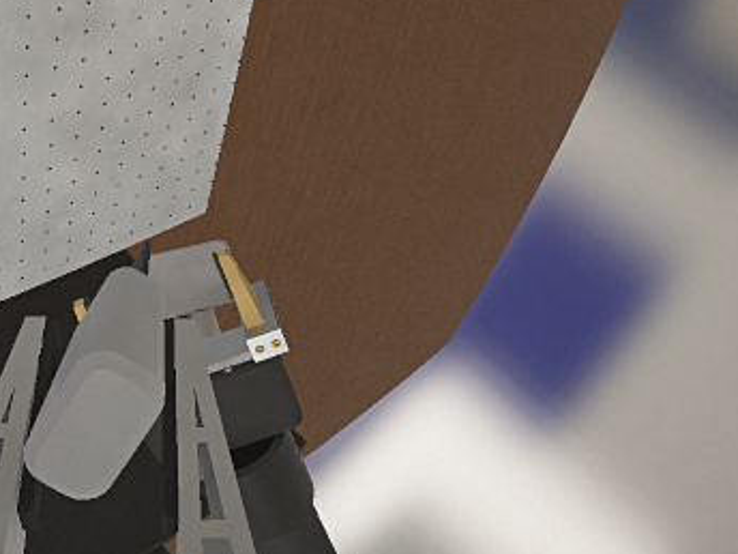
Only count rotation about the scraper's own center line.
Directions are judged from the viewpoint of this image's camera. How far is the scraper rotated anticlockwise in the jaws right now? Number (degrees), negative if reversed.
-30.9
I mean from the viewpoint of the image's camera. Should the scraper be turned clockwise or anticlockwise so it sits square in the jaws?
anticlockwise
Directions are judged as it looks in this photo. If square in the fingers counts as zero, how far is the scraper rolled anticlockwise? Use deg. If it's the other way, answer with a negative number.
-30.9
